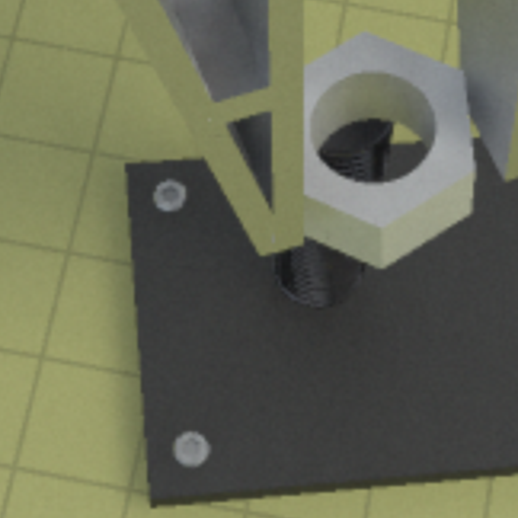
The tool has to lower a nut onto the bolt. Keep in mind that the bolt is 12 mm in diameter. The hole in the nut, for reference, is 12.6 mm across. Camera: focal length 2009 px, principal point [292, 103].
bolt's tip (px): [341, 103]
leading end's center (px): [373, 172]
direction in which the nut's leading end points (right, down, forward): [0.04, 0.47, 0.88]
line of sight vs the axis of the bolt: 26°
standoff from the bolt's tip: 1.1 mm
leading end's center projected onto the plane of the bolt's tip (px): [372, 176]
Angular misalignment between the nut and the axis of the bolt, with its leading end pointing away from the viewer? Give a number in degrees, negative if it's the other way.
-1
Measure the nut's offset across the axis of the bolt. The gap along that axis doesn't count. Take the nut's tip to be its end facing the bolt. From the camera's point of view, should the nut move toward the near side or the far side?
Toward the far side.
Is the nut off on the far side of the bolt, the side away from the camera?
No
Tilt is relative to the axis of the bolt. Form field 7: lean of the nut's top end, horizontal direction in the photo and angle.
Left, 5°
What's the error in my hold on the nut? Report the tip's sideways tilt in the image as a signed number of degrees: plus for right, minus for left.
5°
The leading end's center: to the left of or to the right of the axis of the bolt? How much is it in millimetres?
4.4 mm right
